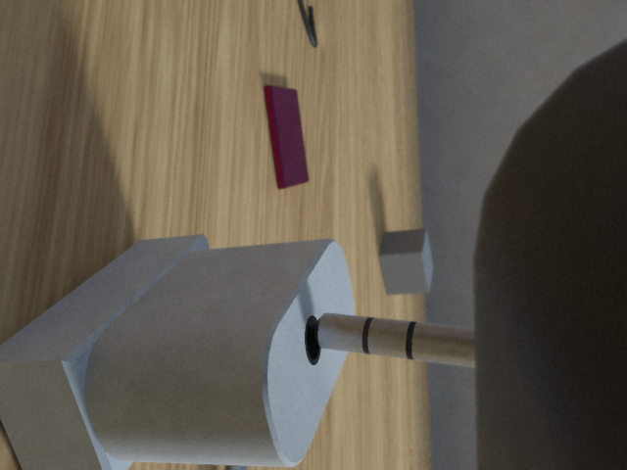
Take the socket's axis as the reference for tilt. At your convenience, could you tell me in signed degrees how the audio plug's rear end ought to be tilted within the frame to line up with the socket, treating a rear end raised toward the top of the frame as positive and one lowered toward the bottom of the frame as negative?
+8°

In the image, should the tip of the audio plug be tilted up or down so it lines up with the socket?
down

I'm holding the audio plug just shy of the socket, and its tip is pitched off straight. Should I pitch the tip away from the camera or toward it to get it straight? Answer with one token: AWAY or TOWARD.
TOWARD

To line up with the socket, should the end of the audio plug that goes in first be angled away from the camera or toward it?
toward

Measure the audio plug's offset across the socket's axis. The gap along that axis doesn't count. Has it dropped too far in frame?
No

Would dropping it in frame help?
Yes

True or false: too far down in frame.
False
